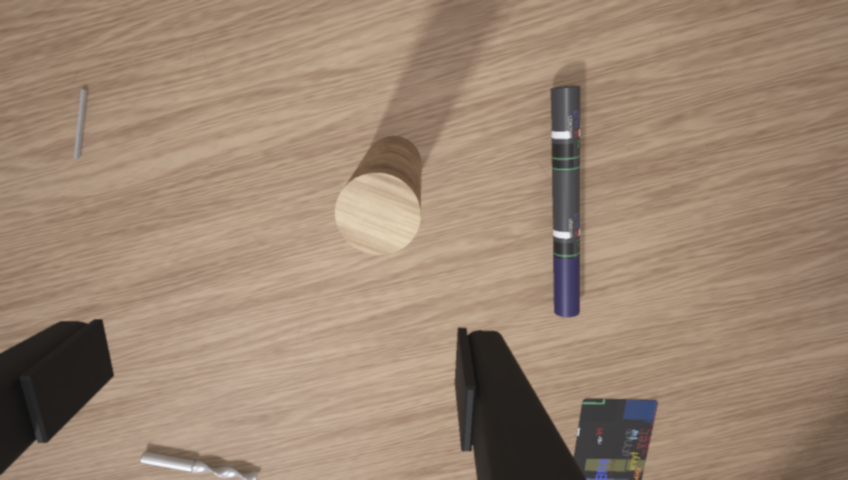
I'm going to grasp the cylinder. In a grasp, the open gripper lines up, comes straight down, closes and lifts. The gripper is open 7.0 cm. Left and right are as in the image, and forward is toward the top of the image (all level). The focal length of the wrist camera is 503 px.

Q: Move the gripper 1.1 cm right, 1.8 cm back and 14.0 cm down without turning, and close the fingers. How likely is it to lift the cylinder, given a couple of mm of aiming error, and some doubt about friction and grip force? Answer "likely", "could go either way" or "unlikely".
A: unlikely

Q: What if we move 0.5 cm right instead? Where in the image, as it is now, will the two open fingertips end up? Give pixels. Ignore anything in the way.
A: (136, 347) and (482, 355)

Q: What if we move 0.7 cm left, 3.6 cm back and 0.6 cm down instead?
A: (124, 466) and (420, 472)

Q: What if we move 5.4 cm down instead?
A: (214, 253) and (445, 258)

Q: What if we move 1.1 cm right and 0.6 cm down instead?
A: (180, 331) and (506, 339)
